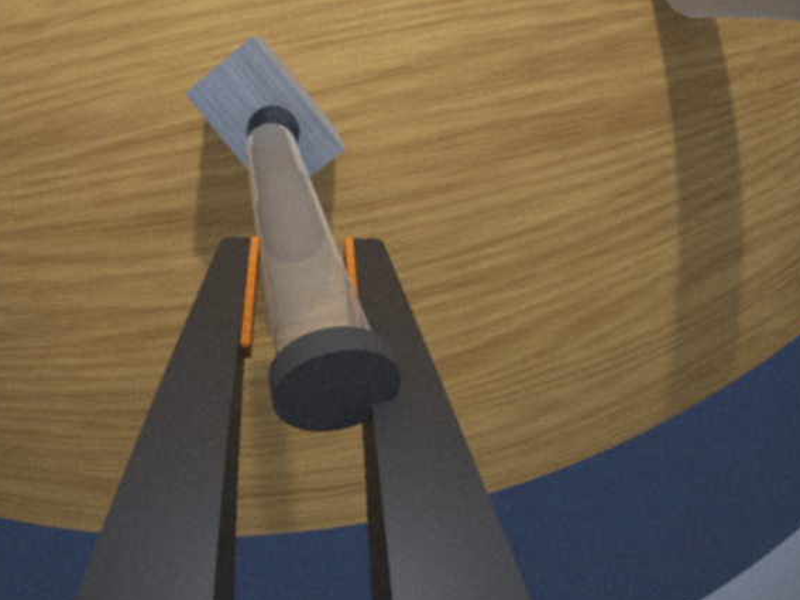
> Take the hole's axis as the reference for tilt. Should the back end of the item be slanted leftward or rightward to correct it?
It should be slanted leftward.
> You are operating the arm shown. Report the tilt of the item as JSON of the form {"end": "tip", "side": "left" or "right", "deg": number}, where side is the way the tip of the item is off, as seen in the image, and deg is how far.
{"end": "tip", "side": "left", "deg": 8.9}
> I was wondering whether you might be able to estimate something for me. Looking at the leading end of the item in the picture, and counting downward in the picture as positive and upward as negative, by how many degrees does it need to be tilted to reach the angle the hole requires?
+9.7°
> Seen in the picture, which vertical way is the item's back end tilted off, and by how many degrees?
Down, 9.7°
